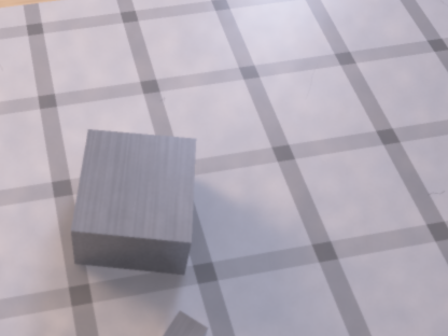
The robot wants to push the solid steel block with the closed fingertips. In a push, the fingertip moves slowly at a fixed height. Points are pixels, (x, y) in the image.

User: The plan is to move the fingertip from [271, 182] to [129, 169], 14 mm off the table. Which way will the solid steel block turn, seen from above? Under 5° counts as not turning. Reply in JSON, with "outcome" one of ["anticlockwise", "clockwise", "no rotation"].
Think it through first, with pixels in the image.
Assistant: In the image, it goes mostly left.
The center of mass is at [135, 201]. Projected to the push's height, it's at [135, 196].
The push's line passes above the center of mass.
Pushing left, above the center of mass, turns it counterclockwise.
Answer: {"outcome": "anticlockwise"}
